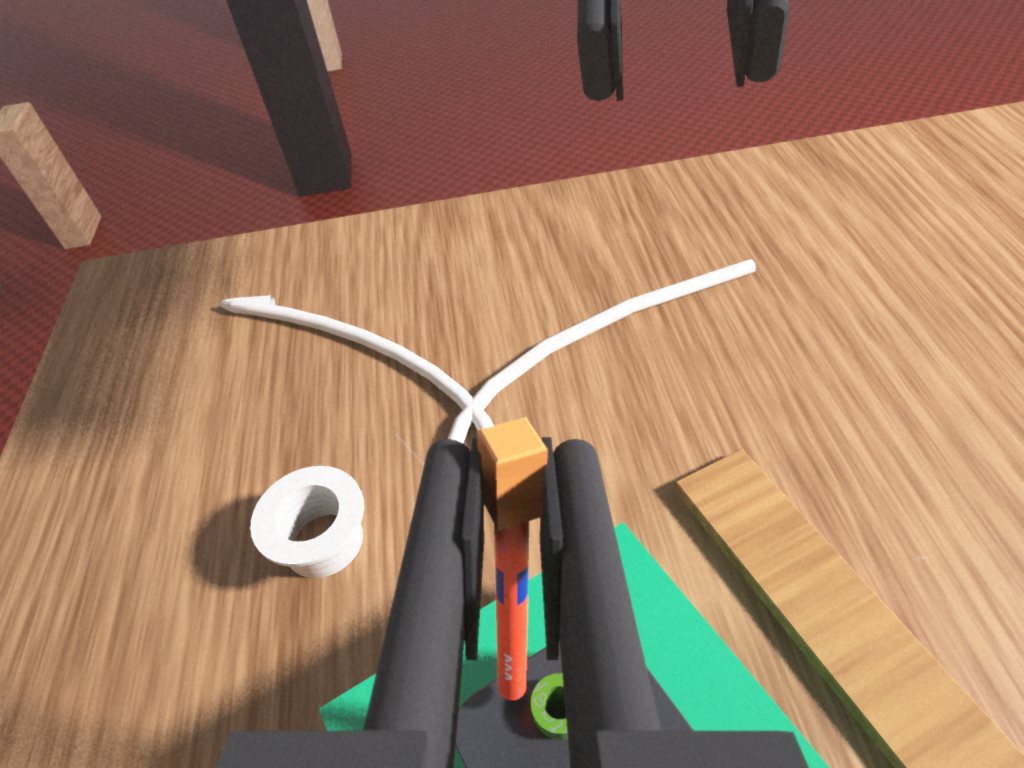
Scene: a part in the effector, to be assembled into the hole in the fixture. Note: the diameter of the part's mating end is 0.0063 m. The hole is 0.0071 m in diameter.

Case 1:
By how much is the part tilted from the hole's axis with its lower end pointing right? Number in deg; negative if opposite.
-7
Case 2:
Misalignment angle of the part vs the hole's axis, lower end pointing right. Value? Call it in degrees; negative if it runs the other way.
-7
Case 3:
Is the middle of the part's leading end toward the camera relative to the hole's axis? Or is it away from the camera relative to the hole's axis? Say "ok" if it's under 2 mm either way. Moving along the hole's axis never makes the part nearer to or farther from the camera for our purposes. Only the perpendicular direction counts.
away
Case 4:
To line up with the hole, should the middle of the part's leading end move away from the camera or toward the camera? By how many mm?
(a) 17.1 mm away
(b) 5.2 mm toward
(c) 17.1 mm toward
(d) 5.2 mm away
b
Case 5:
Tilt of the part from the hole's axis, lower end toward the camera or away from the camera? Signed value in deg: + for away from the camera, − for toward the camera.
-9
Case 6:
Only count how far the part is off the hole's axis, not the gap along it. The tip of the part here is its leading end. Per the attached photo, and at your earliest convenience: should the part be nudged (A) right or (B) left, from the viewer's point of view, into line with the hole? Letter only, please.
A
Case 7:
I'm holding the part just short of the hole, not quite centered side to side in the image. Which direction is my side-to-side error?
Leftward.
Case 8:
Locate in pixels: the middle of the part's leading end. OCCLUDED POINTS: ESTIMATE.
[511, 688]
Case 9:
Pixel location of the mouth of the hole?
[559, 702]
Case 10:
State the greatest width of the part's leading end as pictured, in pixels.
23
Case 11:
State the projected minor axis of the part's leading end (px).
22
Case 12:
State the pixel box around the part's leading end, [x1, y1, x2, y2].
[500, 677, 523, 699]
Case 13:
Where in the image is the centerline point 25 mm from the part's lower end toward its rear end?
[511, 623]
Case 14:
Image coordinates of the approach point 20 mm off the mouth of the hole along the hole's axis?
[554, 669]
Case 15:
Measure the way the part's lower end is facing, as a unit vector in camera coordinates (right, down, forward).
[0.00, 0.79, 0.61]
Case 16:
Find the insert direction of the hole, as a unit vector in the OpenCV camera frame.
[0.10, 0.66, 0.74]
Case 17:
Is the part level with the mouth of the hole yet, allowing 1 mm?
yes
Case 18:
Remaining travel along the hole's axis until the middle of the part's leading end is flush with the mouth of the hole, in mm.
0.7 mm
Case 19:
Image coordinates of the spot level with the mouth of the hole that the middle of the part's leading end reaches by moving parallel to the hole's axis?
[512, 689]
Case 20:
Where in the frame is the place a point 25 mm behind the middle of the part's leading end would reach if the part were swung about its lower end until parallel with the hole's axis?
[499, 644]
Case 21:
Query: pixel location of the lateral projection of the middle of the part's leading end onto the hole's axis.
[559, 701]
